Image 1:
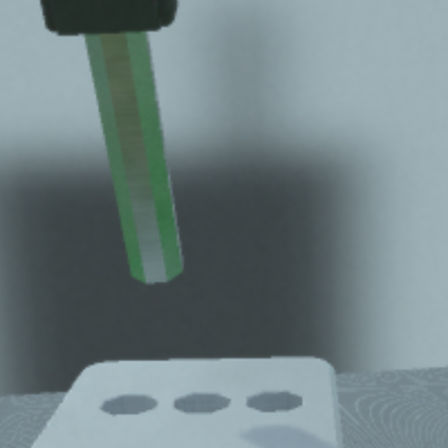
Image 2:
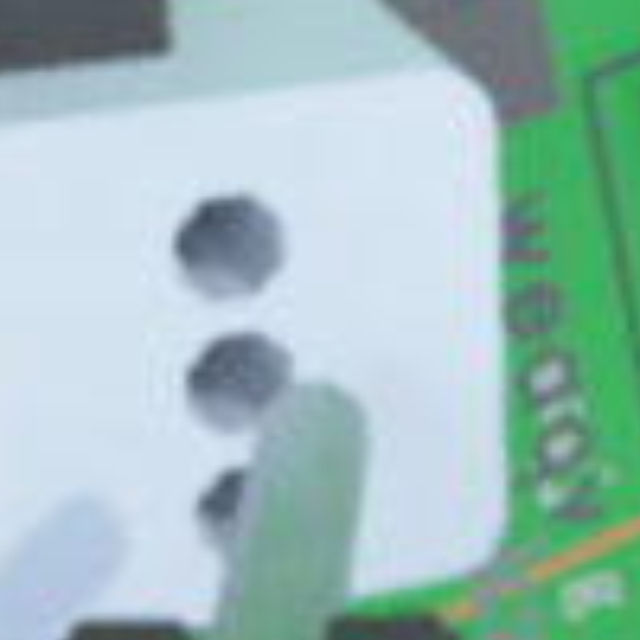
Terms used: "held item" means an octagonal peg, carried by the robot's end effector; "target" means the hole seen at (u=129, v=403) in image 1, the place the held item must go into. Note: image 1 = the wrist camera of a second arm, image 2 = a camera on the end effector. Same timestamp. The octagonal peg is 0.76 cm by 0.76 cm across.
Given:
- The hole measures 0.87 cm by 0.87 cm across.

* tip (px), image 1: (157, 268)
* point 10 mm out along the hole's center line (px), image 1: (123, 343)
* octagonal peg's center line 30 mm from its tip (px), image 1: (123, 71)
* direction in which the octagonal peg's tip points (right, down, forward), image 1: [0.05, 0.75, 0.66]
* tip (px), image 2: (314, 430)
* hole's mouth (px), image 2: (230, 249)
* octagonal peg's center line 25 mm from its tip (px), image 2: (285, 590)
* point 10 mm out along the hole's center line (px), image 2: (263, 294)
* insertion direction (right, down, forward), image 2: [-0.34, -0.40, 0.85]
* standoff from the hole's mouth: 22 mm
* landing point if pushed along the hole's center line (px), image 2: (237, 322)
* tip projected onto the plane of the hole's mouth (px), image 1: (168, 402)
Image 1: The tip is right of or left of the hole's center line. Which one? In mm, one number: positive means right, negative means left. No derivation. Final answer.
6
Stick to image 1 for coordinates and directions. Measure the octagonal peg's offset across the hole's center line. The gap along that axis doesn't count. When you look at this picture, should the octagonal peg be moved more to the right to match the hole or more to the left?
left
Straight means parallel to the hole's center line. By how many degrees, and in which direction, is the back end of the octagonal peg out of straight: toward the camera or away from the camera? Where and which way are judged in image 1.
20°, toward the camera
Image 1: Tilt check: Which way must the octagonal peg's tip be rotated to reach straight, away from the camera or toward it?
The tip must be rotated 20° toward the camera.
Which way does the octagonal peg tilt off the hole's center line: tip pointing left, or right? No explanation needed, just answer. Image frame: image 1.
right
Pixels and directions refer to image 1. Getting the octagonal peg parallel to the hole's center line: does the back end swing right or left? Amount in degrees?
right, 5°
